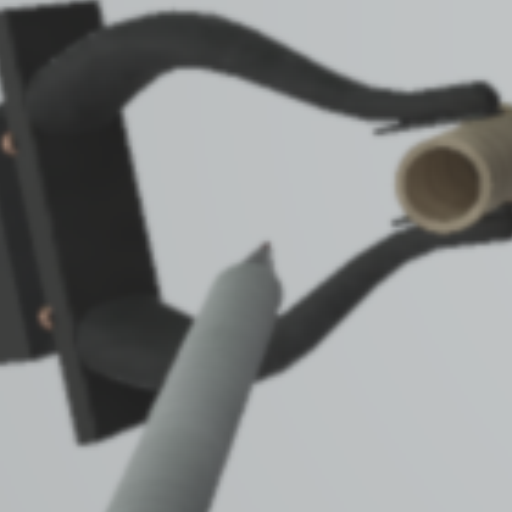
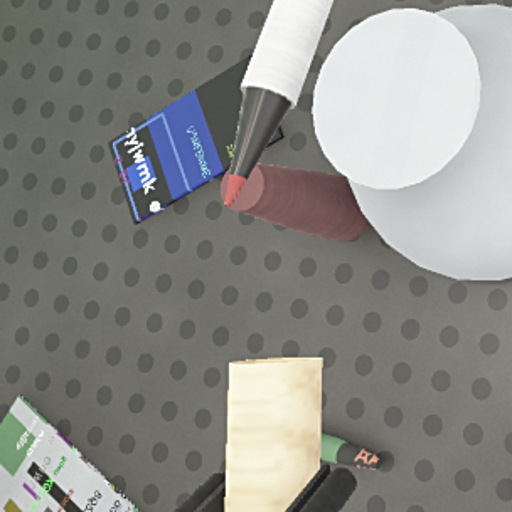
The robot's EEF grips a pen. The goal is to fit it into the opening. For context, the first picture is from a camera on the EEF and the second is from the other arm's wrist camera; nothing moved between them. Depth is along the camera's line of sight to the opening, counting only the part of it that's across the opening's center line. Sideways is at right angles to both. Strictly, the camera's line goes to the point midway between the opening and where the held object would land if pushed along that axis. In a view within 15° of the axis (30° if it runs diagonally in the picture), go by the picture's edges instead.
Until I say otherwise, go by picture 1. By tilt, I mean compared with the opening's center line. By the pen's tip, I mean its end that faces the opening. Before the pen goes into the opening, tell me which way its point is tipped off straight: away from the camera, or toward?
Away
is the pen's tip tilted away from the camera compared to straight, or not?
yes
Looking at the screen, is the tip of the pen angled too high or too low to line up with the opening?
Too high
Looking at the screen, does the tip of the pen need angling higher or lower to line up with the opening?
Lower
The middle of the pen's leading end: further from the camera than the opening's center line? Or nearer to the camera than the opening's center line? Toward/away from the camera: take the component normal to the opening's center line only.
further
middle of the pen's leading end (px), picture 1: (267, 244)
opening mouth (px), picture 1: (442, 184)
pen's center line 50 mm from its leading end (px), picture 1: (211, 382)
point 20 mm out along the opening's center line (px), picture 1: (402, 205)
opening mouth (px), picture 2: (276, 360)
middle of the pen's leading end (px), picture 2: (227, 205)
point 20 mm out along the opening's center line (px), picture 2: (279, 255)
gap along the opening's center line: 27.4 mm
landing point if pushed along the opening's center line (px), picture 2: (222, 368)
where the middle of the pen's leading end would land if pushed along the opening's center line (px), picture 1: (335, 211)
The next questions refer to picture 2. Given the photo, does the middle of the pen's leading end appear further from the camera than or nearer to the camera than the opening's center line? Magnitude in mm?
nearer, 15.6 mm
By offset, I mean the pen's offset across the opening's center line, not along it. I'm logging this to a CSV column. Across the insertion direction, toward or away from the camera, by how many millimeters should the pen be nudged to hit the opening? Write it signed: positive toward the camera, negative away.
-15.6
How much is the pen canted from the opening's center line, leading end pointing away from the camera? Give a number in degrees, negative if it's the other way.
-5.1
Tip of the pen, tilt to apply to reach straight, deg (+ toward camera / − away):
-5.1°
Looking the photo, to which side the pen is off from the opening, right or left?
Left
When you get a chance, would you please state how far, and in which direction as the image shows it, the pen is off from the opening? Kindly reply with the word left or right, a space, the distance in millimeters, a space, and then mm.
left 8.4 mm
